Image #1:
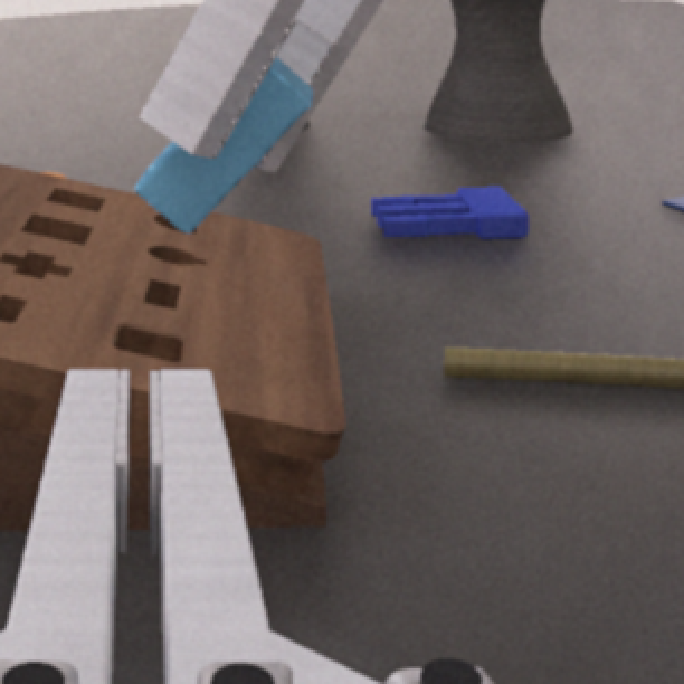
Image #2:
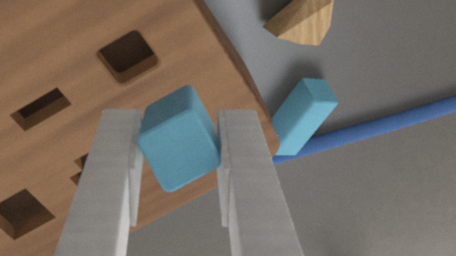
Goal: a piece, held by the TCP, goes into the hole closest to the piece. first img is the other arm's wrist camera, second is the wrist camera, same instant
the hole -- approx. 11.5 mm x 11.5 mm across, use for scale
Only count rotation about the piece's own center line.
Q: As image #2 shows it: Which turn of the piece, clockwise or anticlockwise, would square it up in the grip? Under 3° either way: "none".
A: clockwise
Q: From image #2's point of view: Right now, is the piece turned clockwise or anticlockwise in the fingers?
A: anticlockwise
